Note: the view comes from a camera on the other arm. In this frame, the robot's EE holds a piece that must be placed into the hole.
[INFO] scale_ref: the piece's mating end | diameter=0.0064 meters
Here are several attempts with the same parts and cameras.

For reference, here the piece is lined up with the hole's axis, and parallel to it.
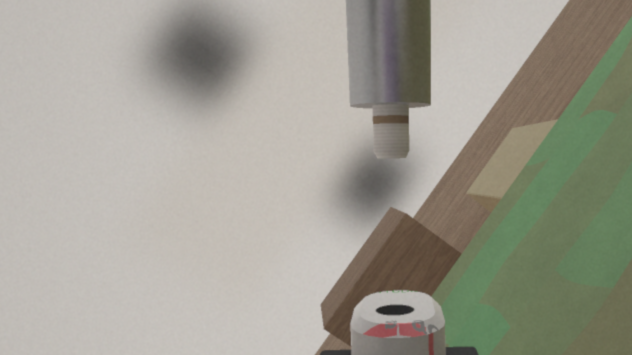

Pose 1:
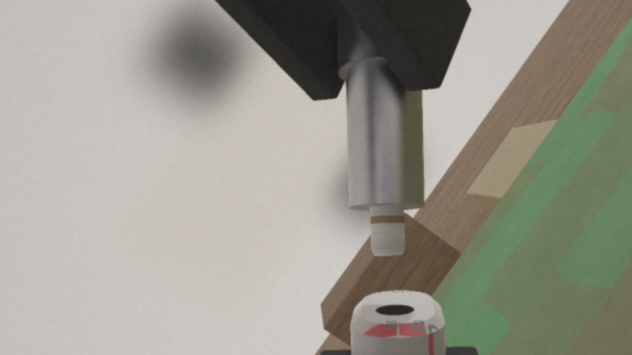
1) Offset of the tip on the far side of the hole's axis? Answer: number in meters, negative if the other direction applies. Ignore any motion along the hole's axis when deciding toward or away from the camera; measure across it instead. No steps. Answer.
0.0025

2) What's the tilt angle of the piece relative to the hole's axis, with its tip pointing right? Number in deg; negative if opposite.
0
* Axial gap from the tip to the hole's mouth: 0.0099 m

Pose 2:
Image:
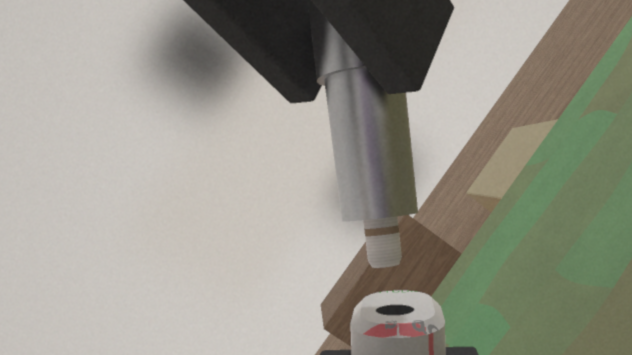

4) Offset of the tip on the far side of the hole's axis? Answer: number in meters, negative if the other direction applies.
0.0018

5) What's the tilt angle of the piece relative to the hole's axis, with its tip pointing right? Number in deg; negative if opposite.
5
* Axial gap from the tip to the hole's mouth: 0.0082 m

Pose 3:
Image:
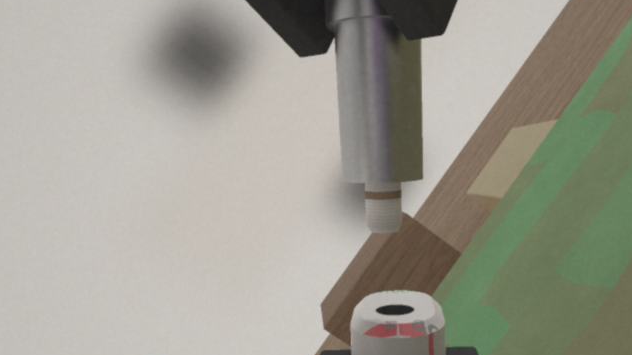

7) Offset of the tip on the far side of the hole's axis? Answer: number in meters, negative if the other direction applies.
-0.0016

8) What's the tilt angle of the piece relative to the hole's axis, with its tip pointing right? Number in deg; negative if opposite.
1
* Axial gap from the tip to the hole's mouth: 0.0153 m

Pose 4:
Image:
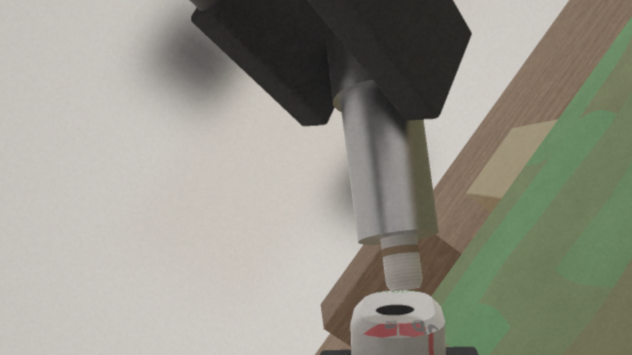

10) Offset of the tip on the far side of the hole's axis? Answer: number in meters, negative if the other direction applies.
-0.0069

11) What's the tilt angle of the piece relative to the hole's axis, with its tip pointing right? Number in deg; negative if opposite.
6
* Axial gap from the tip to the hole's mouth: 0.0057 m

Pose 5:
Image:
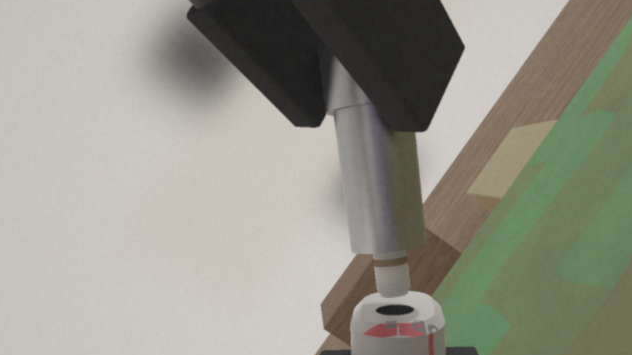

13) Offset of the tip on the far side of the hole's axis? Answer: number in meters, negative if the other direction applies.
0.0022

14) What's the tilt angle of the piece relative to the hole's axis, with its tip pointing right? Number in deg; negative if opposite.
5
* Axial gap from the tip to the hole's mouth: 0.0024 m

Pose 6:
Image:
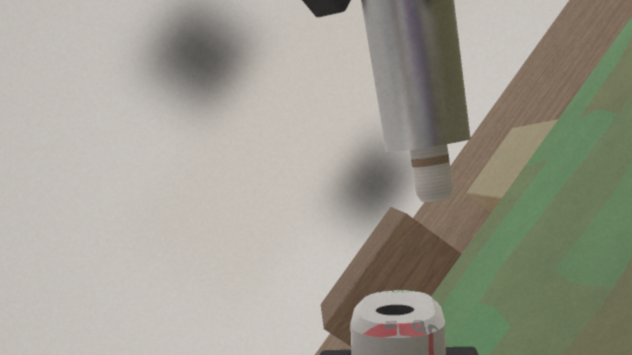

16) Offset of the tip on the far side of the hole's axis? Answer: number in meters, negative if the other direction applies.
-0.0056

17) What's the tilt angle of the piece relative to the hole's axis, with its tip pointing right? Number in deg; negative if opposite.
8
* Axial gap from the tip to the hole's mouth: 0.0212 m
